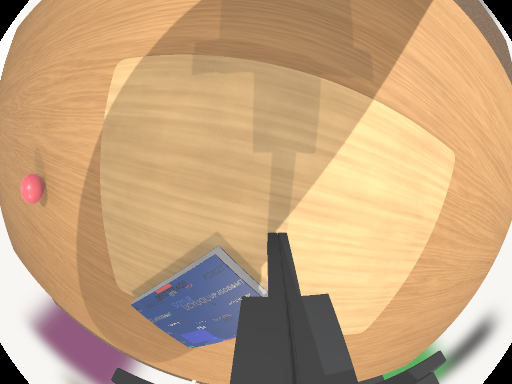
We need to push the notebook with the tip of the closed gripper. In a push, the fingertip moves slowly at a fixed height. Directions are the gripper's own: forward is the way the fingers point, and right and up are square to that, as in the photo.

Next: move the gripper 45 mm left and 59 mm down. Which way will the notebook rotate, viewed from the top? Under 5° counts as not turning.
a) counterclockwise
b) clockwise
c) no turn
c
